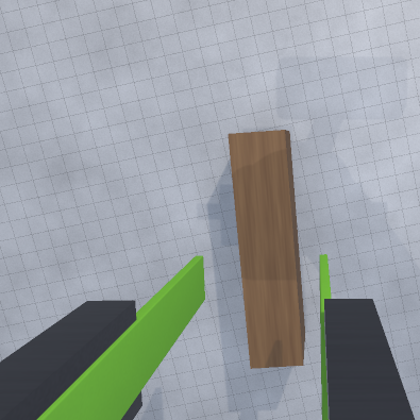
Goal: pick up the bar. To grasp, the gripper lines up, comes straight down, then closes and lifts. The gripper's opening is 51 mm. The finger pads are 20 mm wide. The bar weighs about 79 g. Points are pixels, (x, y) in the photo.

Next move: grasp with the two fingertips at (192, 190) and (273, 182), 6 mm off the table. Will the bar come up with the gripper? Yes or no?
No
